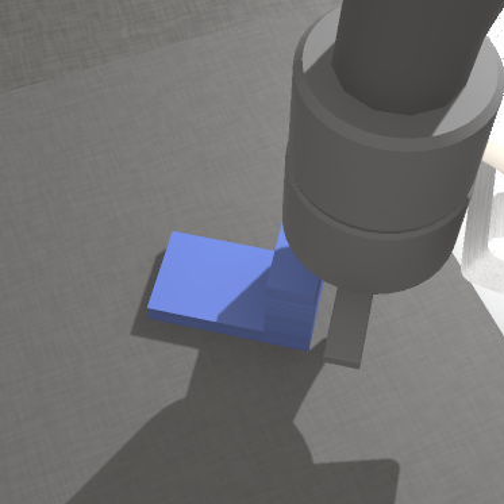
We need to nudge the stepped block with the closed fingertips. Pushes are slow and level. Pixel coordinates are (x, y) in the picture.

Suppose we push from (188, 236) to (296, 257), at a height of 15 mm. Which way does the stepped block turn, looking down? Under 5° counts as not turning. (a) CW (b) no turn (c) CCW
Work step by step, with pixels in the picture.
In the picture, it goes mostly right.
The center of mass is at (269, 281). Projected to the push's height, it's at (268, 286).
The push's line passes above the center of mass.
Pushing right, above the center of mass, turns it clockwise.
Answer: a
